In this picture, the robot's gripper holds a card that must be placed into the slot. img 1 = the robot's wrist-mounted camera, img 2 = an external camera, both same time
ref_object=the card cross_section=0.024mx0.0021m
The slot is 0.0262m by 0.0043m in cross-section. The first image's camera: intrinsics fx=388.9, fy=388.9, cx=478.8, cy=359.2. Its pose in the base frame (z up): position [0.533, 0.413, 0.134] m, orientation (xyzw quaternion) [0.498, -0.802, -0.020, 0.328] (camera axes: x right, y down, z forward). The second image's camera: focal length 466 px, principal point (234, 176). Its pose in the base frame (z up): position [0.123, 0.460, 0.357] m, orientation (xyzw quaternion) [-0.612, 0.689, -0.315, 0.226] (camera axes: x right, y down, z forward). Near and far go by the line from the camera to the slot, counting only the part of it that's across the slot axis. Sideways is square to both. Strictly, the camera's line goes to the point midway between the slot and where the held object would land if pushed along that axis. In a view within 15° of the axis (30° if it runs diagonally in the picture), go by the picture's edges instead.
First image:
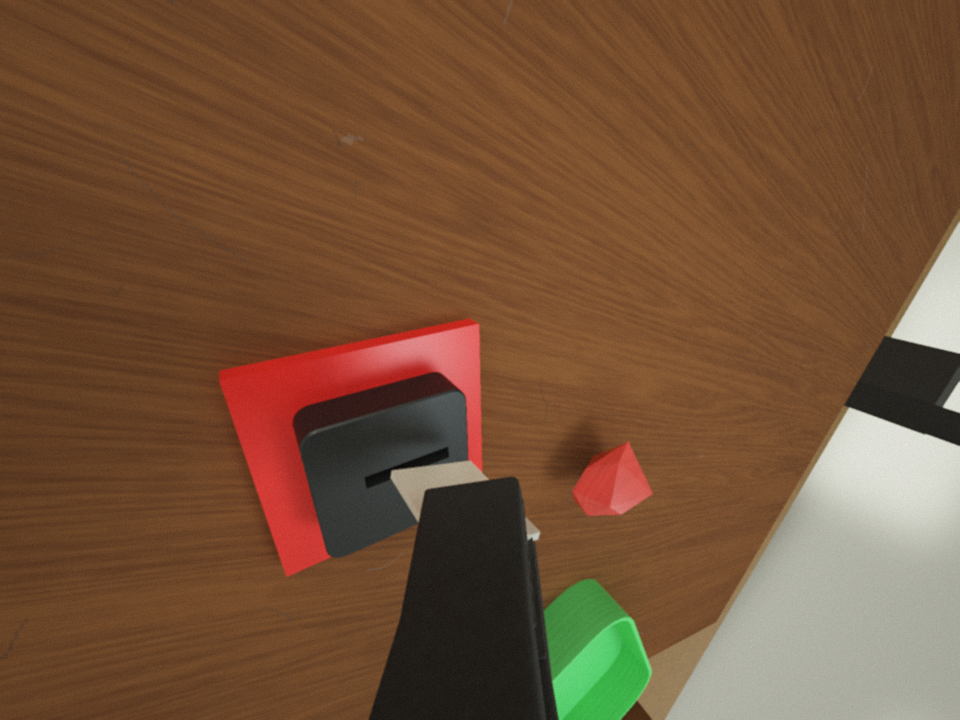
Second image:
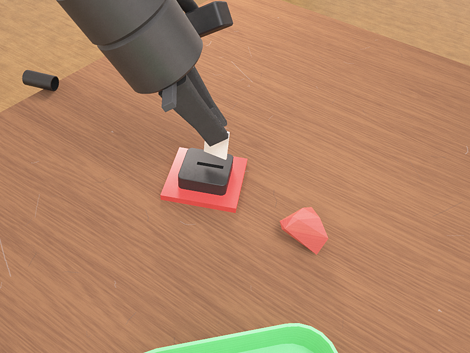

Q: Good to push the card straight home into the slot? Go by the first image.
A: Not yet. Swing the card's tail end 2.1° left and 2.7° farther from the camera, pivoting on its leading end. Twist it 16.5° counterclockwise, as seen from its tail end. Move the card 5.1 mm left and 3.3 mm farther from the camera. Then slide it straight in.

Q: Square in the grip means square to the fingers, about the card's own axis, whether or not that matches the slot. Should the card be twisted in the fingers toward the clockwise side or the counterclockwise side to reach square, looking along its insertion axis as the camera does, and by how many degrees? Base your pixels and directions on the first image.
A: the counterclockwise side, 30.6 degrees
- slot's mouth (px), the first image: (409, 466)
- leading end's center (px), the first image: (432, 468)
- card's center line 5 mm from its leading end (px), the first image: (440, 478)
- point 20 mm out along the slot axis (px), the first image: (437, 511)
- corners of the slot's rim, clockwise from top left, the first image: (364, 477), (448, 446), (449, 457), (366, 489)
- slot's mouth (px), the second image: (210, 165)
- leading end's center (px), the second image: (215, 155)
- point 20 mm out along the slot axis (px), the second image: (210, 149)
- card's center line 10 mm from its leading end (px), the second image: (215, 147)
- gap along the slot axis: 9.8 mm
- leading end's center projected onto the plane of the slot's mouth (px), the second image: (214, 162)
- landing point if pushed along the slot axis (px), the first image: (418, 449)
